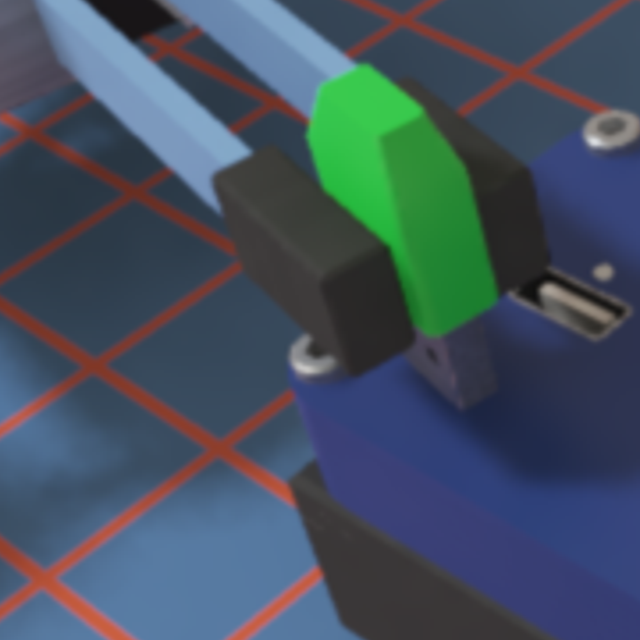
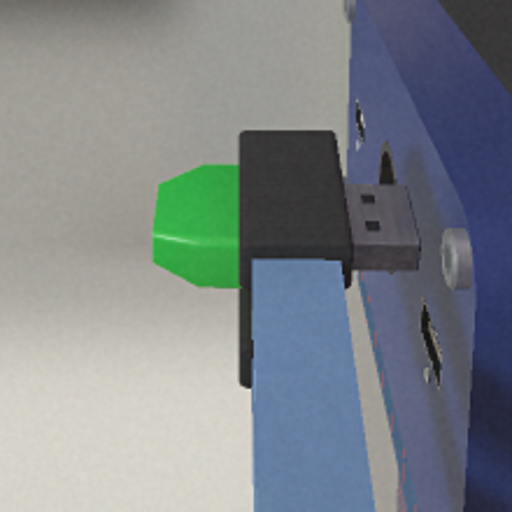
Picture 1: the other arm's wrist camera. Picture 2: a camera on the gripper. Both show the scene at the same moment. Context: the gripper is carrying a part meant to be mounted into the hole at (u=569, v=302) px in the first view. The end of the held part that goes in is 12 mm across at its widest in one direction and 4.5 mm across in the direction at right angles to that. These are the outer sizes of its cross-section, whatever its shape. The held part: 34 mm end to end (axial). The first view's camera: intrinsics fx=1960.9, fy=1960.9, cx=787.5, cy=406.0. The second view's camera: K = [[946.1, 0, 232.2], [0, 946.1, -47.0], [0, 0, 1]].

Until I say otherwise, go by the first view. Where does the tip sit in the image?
(448, 371)
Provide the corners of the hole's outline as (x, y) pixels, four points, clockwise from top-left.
(510, 294), (543, 267), (630, 310), (597, 338)
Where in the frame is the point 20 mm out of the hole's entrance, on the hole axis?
(538, 151)
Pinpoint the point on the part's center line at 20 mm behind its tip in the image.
(404, 219)
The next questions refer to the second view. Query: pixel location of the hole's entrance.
(430, 340)
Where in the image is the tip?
(412, 226)
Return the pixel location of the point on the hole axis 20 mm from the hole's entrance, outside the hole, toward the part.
(283, 340)
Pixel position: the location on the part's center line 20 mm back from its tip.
(260, 224)
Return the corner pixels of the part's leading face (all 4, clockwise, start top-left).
(407, 183), (421, 245), (418, 272), (404, 210)
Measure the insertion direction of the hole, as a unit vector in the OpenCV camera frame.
[1.00, 0.00, -0.01]
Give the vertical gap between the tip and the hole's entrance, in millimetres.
3.2
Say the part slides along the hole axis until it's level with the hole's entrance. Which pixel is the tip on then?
(436, 226)
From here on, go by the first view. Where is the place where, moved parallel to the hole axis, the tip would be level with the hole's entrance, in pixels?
(455, 394)
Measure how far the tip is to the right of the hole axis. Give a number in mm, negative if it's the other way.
-13.7
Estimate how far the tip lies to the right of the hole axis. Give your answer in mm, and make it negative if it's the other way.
-13.7
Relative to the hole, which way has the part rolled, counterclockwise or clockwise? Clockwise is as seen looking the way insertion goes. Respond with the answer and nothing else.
clockwise
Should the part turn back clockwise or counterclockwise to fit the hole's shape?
counterclockwise
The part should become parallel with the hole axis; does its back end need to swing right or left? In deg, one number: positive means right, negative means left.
0
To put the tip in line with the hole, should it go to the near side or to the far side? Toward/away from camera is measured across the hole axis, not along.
far side
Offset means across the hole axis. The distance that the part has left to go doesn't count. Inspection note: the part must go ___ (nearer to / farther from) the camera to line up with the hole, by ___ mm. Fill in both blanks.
Farther from, 10.0 mm
